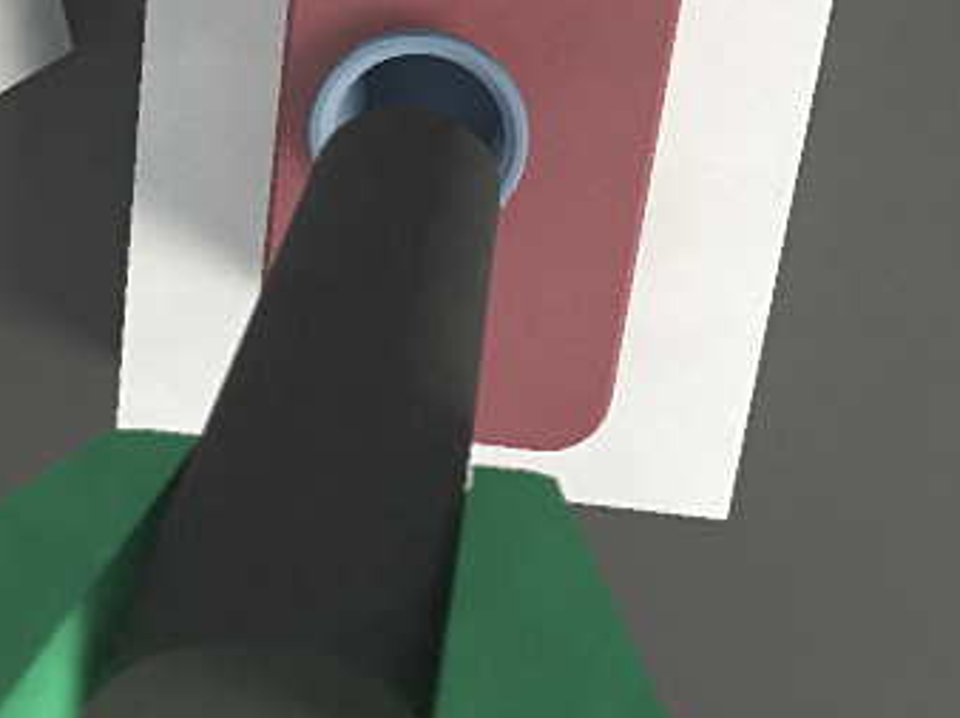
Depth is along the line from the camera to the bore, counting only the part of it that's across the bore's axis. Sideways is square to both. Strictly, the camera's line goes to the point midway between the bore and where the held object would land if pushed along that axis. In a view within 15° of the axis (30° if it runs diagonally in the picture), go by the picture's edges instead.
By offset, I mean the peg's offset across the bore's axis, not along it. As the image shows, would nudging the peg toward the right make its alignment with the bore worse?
Yes

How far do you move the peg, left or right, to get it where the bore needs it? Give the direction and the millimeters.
0.9 mm left

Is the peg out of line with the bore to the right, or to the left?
right

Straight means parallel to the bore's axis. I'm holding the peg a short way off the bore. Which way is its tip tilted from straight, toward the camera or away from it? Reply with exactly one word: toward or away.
toward
